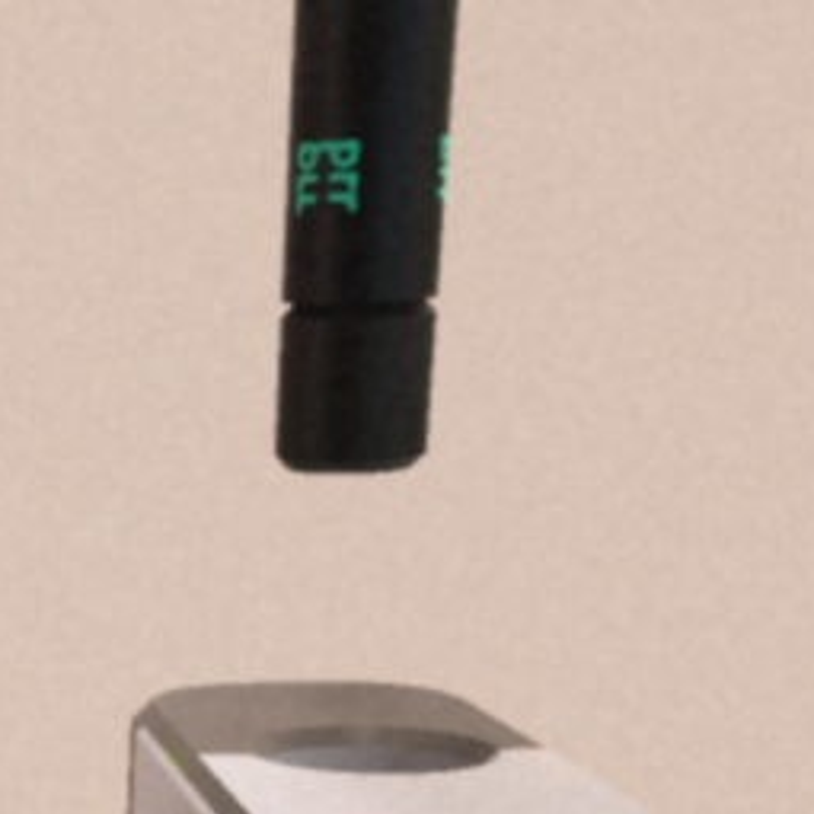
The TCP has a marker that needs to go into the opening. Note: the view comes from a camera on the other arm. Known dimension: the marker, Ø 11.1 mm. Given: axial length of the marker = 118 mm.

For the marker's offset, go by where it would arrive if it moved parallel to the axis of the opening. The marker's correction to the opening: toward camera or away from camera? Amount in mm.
Toward camera, 50.1 mm.
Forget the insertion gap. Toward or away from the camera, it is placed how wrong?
Too far away from the camera
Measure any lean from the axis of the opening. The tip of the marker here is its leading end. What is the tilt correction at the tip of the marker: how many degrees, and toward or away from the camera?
2° toward the camera
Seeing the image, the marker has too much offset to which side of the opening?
The left
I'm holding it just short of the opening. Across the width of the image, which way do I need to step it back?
To the right.
